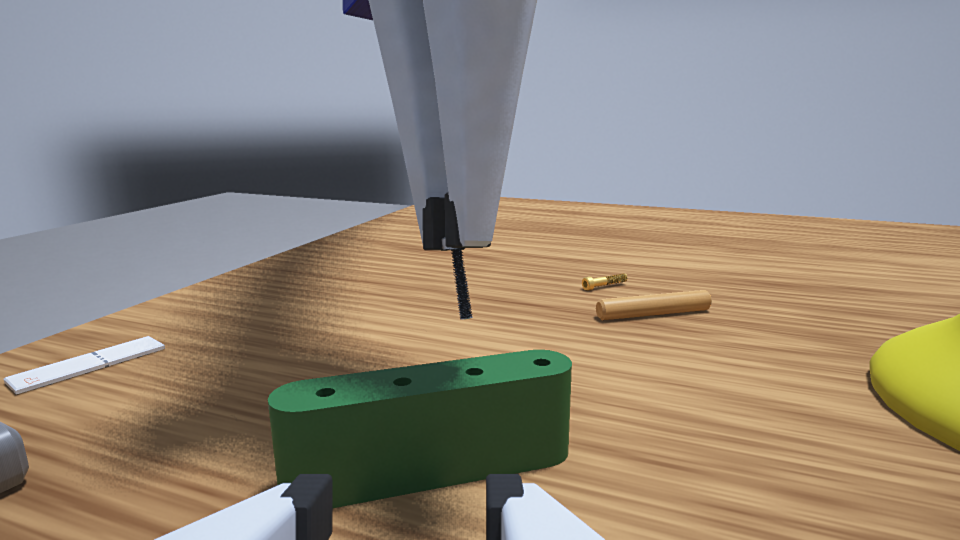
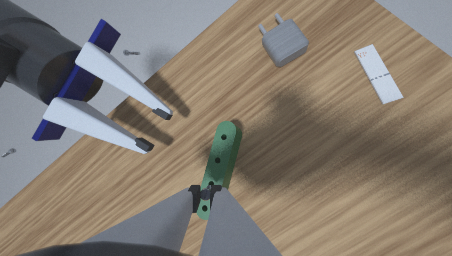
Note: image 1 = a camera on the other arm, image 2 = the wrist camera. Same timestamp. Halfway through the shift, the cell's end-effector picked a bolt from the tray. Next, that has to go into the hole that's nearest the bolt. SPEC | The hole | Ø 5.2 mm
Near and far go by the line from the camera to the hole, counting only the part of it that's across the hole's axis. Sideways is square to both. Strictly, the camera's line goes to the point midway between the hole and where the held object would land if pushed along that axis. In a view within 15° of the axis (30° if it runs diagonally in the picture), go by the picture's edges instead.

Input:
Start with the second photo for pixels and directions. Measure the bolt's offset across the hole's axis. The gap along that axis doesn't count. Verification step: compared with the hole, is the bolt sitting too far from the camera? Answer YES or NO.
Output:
NO
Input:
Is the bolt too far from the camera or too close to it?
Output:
Too close to the camera, by 4 mm.
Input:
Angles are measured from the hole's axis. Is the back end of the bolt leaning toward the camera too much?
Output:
Yes
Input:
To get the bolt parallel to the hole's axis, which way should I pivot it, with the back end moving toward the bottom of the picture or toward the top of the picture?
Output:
up
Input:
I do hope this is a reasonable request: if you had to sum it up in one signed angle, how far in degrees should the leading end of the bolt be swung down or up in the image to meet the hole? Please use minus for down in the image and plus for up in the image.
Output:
-7°
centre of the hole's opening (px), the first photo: (474, 371)
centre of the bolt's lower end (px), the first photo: (466, 318)
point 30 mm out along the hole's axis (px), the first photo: (473, 272)
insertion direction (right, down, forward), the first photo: [0.01, 0.96, 0.28]
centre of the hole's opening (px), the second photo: (211, 184)
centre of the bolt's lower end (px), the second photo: (209, 187)
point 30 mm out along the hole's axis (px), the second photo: (196, 191)
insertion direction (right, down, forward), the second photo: [0.26, 0.14, 0.95]
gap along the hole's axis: 15 mm
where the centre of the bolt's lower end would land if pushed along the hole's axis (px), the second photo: (215, 184)
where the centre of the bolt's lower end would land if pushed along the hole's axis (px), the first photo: (467, 366)
